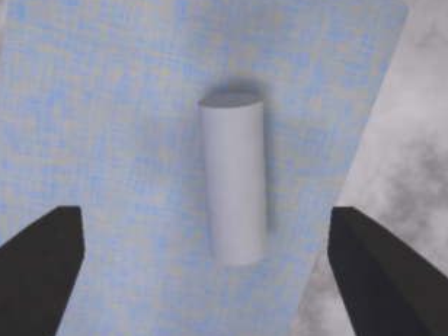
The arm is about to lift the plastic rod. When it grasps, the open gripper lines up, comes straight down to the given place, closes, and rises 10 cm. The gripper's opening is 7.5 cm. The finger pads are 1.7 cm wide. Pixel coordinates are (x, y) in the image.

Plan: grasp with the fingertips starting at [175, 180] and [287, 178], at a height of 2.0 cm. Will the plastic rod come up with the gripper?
Yes.
